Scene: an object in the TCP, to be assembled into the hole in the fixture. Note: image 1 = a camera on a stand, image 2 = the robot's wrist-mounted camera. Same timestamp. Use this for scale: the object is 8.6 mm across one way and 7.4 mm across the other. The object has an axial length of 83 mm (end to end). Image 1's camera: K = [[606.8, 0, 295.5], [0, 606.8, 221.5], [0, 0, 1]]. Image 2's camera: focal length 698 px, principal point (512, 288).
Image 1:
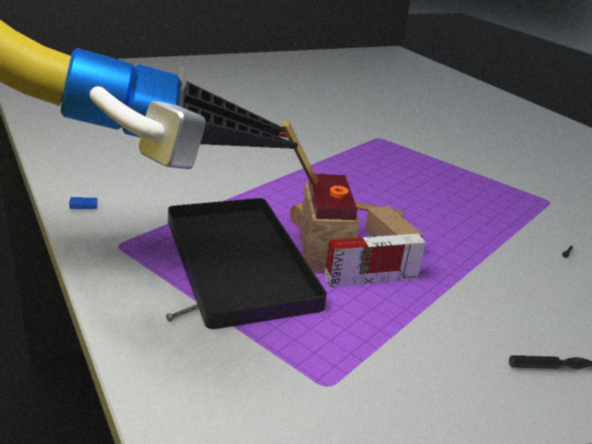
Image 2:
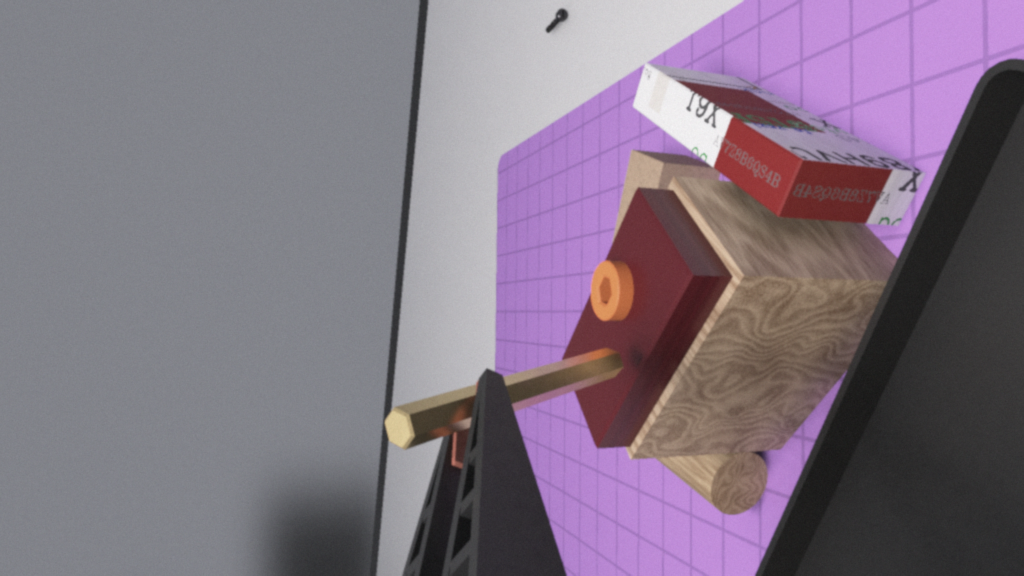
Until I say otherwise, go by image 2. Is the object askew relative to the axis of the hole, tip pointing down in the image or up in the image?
Up
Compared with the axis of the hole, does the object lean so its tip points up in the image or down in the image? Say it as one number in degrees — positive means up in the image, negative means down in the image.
7
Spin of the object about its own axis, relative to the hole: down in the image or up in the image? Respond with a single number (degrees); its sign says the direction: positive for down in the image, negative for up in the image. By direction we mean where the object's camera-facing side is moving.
2
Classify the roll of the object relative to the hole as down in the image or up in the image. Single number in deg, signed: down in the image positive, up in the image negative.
2
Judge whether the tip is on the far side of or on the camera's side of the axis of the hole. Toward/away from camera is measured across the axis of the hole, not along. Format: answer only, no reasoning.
Camera's side
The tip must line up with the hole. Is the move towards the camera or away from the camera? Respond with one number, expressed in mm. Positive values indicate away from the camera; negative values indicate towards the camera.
15.0
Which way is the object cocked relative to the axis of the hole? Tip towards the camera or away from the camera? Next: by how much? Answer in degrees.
31 degrees away
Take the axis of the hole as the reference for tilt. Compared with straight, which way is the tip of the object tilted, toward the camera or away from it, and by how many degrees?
Away from the camera, 31°
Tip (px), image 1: (314, 182)
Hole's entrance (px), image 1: (339, 189)
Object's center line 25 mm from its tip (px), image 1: (306, 165)
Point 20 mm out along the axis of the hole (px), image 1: (341, 172)
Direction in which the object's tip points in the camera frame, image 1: [0.35, 0.61, 0.71]
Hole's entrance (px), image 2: (603, 290)
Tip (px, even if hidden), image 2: (611, 362)
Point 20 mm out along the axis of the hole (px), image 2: (544, 289)
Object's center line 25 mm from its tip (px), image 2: (562, 377)
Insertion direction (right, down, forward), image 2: [0.94, 0.02, 0.34]
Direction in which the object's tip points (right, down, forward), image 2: [0.62, -0.08, 0.78]
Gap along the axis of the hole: 5.3 mm
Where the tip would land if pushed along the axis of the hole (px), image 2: (627, 361)
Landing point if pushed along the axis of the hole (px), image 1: (314, 186)
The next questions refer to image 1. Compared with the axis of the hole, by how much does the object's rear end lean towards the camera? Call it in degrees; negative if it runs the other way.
23
